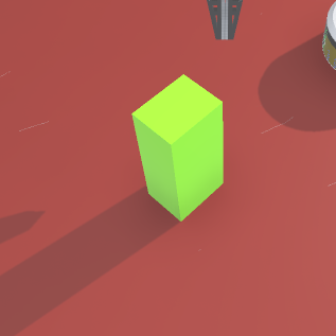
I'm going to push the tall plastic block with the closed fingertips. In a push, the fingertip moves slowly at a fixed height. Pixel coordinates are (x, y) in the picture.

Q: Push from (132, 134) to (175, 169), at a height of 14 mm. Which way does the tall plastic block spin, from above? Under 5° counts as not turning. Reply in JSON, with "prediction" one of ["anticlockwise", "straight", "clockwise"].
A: {"prediction": "straight"}
